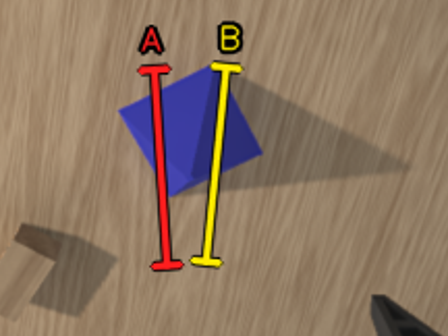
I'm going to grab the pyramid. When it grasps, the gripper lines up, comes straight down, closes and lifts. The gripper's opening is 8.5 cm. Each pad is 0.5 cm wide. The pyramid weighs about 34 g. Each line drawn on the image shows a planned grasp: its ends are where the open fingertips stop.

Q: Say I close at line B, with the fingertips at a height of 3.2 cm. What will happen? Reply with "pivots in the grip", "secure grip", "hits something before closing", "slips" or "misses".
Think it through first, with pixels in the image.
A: Open fingertips: [206, 261] and [226, 67]
Way in: clear.
The fingers overlap it by 0.4 cm from their tips.
They meet a corner or a slope.
That's too steep for friction to hold.
Answer: slips
